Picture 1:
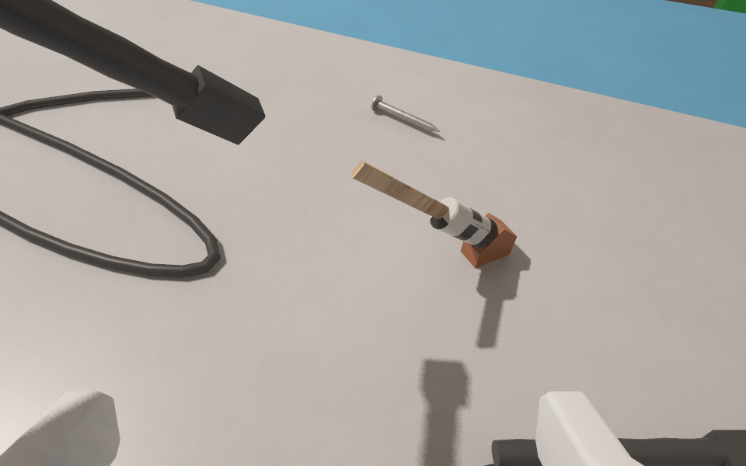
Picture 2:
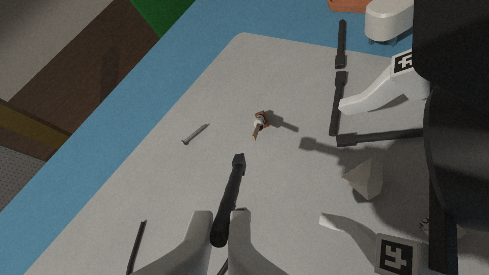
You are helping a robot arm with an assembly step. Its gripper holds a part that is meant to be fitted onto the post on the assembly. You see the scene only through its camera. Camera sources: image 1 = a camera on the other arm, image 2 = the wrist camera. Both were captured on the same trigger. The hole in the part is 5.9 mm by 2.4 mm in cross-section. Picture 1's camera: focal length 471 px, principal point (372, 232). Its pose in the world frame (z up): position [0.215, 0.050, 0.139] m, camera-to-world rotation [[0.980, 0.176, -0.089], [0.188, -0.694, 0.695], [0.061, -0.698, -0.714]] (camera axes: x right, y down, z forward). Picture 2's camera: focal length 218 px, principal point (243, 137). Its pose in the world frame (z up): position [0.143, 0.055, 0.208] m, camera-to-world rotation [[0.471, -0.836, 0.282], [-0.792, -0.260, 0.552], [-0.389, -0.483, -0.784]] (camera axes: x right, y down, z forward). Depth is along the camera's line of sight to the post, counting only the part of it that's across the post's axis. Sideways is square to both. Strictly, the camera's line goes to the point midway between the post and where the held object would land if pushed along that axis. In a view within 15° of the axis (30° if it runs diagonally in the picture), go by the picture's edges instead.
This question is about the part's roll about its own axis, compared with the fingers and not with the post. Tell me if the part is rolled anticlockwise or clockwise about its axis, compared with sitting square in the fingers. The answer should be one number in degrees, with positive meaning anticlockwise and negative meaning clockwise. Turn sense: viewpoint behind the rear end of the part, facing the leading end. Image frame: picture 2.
+11

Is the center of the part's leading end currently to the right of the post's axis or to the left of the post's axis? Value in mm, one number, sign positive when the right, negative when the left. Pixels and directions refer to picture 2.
-3.1

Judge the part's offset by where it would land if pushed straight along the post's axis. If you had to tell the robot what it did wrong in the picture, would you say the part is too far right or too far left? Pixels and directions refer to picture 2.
I'd say it's too far left.

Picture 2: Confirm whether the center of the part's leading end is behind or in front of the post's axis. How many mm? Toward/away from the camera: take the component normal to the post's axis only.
Behind, 8.6 mm

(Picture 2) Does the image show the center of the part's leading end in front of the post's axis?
No

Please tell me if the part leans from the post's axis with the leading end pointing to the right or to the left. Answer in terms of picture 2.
Left

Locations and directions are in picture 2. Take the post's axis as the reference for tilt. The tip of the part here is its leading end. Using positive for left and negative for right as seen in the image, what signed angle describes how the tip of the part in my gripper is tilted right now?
3°

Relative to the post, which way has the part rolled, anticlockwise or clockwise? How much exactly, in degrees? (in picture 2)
Clockwise, 11 deg

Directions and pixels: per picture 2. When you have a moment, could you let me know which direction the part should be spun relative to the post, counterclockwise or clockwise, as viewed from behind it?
Counterclockwise

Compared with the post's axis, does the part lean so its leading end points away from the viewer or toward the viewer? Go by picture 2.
Away

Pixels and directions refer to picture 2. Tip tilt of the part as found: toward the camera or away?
As found, the tip is tilted 5° away from the camera.
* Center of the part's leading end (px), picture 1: (248, 122)
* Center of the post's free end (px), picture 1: (357, 169)
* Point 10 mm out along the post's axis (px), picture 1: (331, 156)
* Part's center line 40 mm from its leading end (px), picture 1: (60, 30)
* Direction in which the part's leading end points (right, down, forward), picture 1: [0.57, 0.19, 0.80]
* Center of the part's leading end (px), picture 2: (240, 160)
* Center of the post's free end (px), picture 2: (253, 138)
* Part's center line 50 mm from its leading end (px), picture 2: (230, 195)
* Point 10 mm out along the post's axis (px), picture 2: (252, 142)
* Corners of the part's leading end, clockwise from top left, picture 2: (234, 154), (243, 152), (246, 166), (237, 167)
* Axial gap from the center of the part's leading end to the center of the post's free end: 29.2 mm
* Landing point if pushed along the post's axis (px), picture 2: (246, 146)
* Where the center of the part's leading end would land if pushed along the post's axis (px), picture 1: (335, 164)
